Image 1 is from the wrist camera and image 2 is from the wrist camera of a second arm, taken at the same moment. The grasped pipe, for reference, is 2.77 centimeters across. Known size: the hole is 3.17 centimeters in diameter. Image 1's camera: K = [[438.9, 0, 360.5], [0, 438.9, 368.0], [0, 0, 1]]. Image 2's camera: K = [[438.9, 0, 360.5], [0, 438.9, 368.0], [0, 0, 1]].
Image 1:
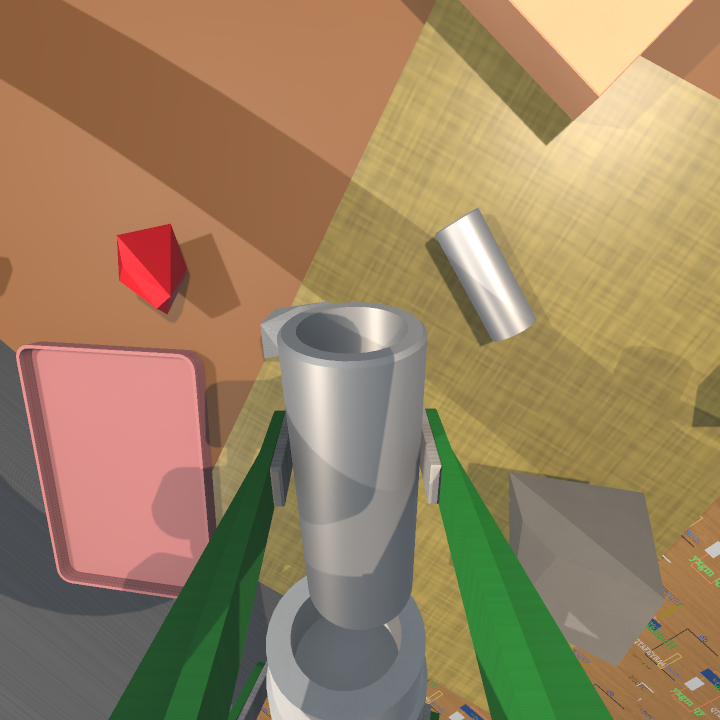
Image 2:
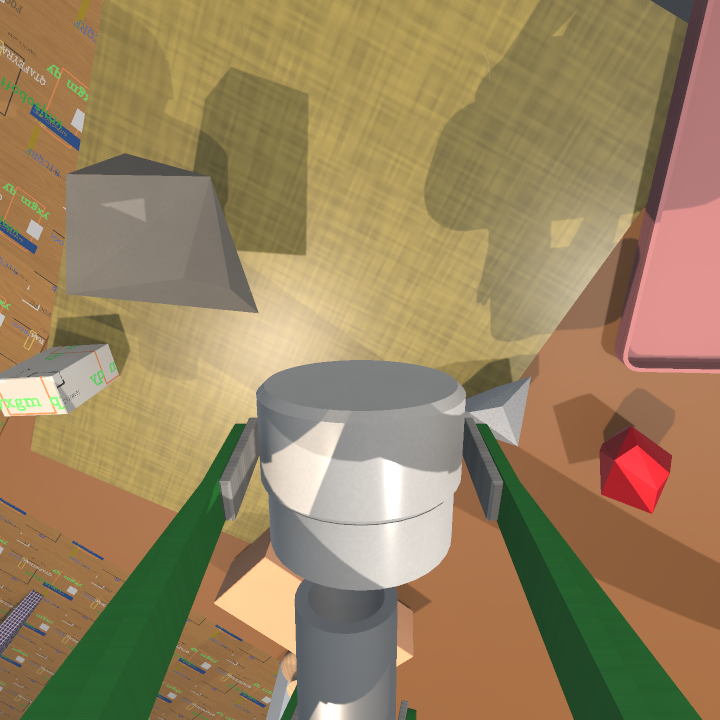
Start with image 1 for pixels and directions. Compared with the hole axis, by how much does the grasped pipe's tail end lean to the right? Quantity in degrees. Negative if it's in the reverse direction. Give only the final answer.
-1
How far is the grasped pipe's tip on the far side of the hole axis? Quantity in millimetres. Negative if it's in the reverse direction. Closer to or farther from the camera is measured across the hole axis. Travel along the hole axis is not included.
+0.3
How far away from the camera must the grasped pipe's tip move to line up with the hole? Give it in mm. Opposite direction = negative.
-0.3
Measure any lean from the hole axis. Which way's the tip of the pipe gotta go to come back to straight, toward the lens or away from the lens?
Toward
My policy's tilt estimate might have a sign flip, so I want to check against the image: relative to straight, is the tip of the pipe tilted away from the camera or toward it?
The tip is tilted away from the camera.
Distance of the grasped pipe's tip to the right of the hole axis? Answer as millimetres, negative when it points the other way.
+4.2
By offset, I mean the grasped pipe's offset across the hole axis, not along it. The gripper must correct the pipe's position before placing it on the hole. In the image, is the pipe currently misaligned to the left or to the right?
To the right
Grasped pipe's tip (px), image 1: [360, 577]
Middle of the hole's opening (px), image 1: [346, 630]
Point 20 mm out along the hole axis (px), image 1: [344, 583]
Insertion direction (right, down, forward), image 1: [0.01, 0.90, 0.44]
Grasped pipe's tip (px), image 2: [346, 594]
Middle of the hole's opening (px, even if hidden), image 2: [360, 526]
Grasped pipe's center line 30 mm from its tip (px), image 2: [347, 689]
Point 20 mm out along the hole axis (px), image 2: [360, 593]
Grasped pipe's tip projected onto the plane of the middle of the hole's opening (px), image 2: [345, 523]
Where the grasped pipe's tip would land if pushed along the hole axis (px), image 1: [360, 628]
